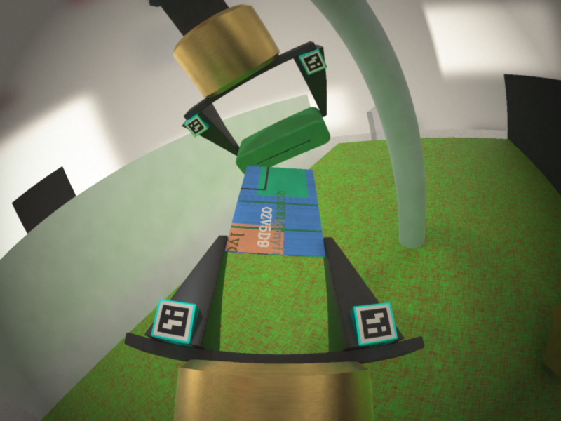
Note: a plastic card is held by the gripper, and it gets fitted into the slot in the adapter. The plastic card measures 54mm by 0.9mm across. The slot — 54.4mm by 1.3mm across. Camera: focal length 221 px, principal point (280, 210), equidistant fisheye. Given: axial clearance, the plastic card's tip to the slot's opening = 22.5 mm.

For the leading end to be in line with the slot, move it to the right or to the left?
Right
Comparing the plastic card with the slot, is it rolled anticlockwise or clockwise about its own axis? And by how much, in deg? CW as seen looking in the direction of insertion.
Clockwise, 31°
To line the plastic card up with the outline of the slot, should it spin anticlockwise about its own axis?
Yes
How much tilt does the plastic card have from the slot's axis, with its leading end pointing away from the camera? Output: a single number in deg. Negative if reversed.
3
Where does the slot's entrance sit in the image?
(283, 152)
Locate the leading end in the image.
(280, 167)
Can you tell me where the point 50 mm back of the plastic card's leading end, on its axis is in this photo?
(277, 209)
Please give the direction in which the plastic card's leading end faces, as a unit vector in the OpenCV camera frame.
[0.03, -0.68, 0.73]
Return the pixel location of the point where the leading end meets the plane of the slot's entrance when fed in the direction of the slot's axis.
(280, 153)
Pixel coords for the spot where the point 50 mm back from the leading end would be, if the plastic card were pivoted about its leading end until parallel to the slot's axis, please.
(280, 212)
